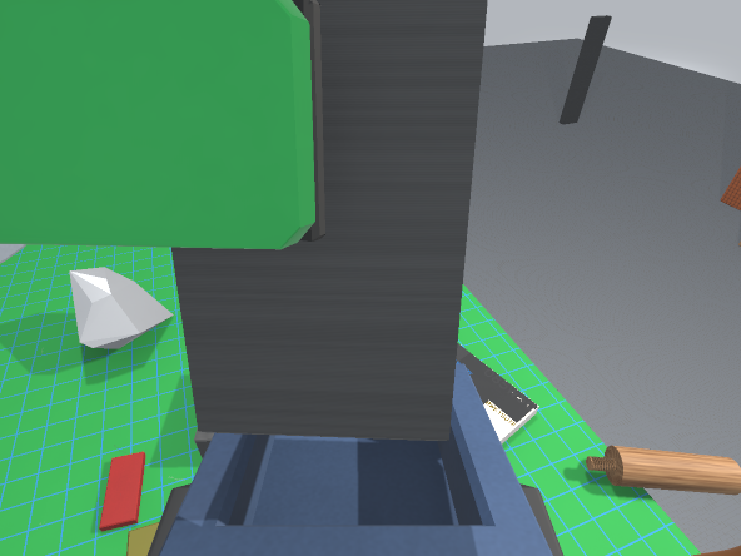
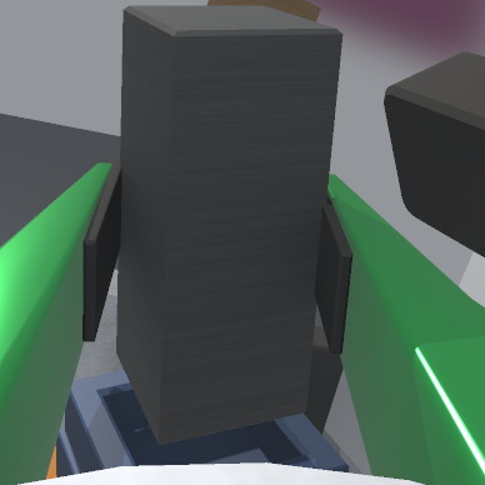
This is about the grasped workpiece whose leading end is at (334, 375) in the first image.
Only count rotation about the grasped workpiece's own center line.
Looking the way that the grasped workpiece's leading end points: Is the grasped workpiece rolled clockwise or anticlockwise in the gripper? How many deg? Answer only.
anticlockwise, 21.6°
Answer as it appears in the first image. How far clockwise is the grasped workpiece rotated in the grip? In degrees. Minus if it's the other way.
-21.6
